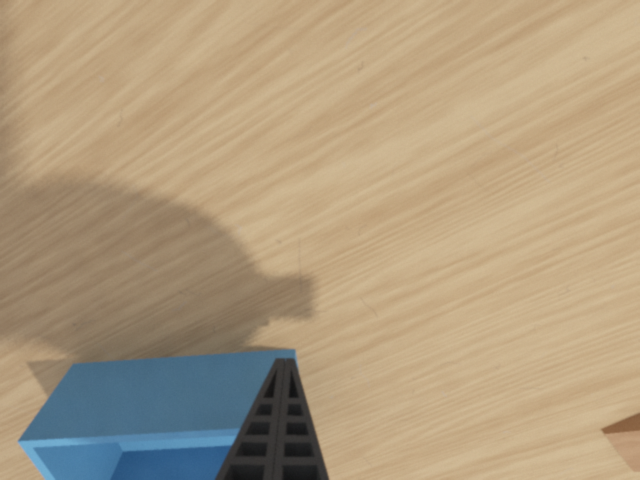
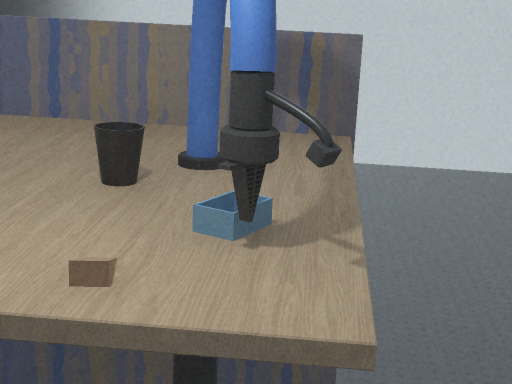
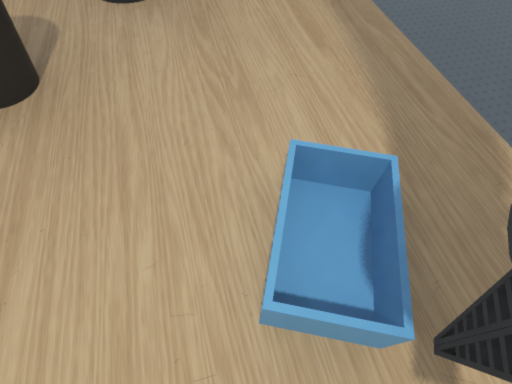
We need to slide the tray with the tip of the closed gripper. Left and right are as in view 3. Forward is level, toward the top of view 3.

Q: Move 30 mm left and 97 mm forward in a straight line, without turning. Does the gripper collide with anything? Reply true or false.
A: true
